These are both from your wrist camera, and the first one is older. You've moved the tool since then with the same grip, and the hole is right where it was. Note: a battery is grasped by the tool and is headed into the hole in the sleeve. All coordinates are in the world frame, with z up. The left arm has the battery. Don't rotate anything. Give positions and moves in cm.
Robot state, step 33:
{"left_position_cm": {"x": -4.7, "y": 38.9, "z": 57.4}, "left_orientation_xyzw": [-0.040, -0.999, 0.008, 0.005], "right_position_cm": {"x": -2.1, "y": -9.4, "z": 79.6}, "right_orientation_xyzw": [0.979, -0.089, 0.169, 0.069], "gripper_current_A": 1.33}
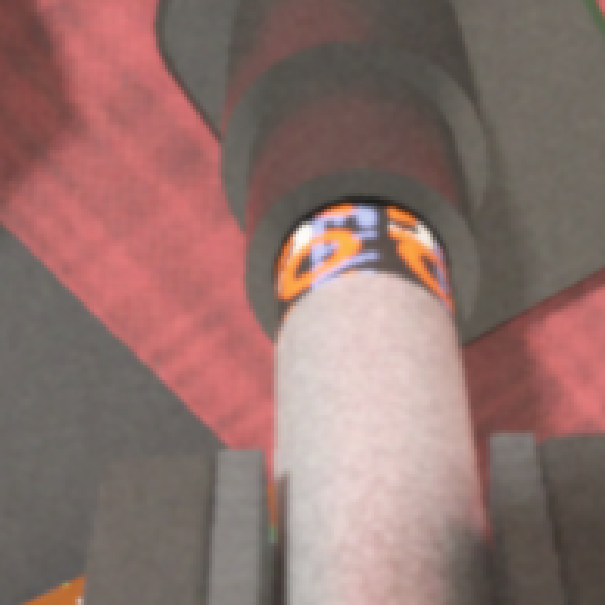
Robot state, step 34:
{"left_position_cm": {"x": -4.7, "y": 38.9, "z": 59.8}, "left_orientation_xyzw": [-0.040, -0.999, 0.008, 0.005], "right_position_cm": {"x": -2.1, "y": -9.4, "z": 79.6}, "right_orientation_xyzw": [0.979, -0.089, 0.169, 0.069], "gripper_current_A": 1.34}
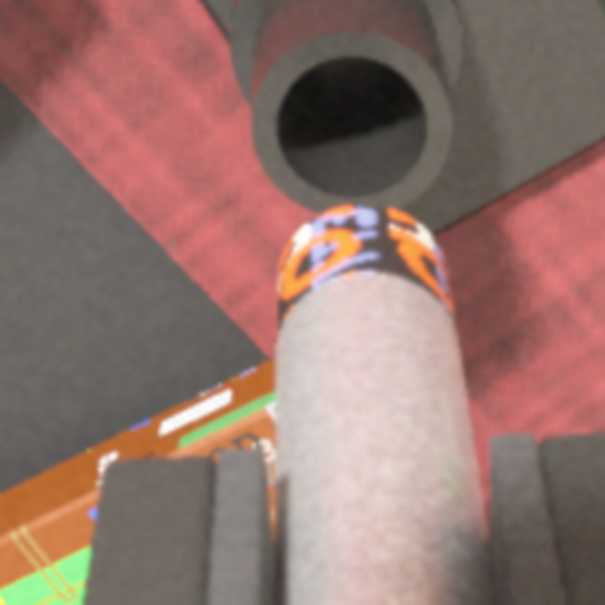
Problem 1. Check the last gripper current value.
1.34 A
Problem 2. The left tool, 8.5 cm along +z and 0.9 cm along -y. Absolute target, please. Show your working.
Now at {"x": -4.7, "y": 38.9, "z": 59.8}
Move by {"x": 0.0, "y": -0.9, "z": 8.5}
x: -4.7 + 0.0 = -4.7
y: 38.9 - 0.9 = 38.0
z: 59.8 + 8.5 = 68.3
=> {"x": -4.7, "y": 38.0, "z": 68.3}
